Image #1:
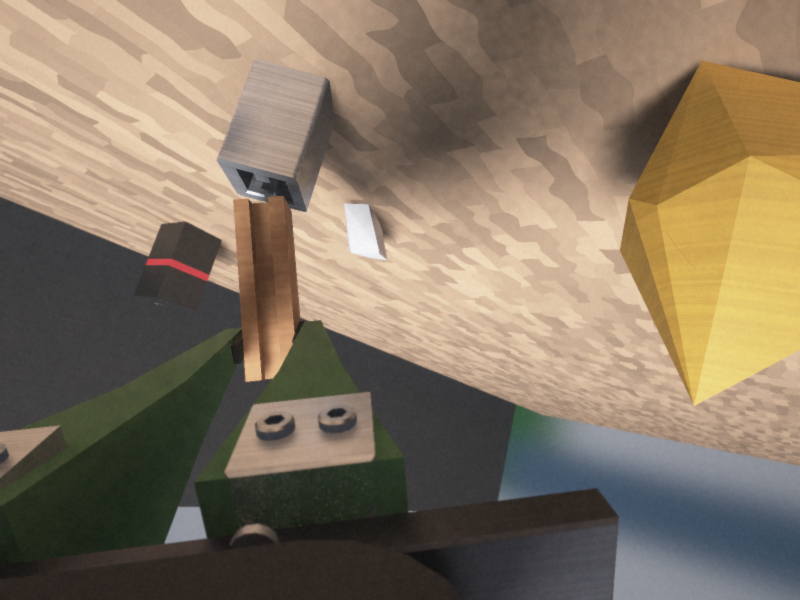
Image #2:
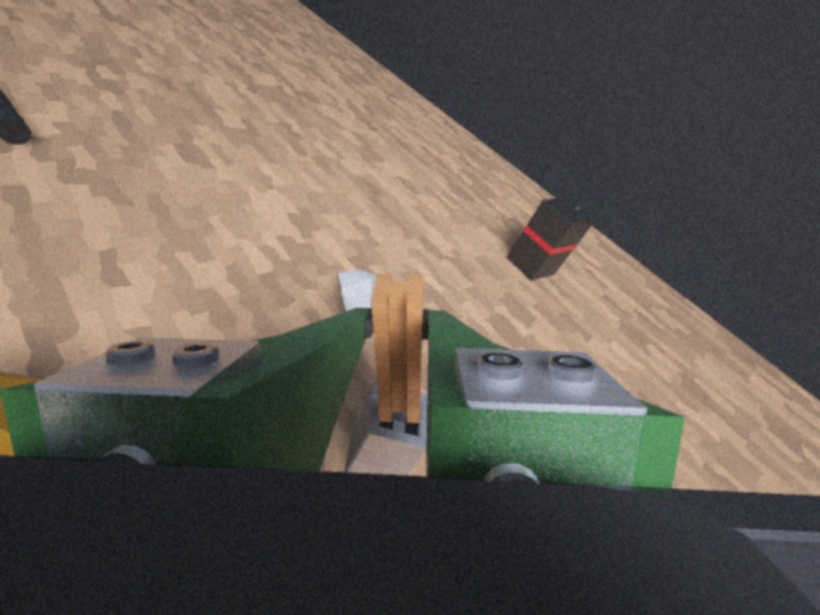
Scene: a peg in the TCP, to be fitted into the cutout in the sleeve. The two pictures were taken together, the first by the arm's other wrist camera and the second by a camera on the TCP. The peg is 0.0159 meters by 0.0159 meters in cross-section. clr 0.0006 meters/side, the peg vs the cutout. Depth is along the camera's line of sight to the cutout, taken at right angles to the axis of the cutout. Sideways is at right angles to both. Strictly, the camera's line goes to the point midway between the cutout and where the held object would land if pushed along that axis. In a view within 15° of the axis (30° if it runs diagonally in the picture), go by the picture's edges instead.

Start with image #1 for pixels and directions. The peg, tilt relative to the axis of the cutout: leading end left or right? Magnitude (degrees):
Left, 21.2°

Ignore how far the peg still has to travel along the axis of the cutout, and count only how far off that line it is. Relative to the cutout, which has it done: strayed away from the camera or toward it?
toward

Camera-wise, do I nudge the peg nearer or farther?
farther

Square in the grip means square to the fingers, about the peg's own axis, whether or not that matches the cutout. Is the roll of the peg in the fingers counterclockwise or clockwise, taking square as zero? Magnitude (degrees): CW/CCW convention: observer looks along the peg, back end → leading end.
0.0°
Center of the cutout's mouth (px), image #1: [264, 187]
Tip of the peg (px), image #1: [263, 205]
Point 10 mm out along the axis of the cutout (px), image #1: [255, 213]
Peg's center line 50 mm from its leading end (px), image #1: [275, 353]
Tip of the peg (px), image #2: [400, 406]
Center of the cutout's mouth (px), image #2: [401, 412]
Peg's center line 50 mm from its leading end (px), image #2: [399, 305]
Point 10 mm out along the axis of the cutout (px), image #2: [409, 399]
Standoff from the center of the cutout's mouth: 7.3 mm
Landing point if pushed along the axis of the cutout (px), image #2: [395, 415]
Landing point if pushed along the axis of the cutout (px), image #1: [270, 186]

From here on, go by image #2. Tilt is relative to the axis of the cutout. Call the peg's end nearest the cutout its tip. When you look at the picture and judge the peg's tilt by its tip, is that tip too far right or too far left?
The tip is too far right.
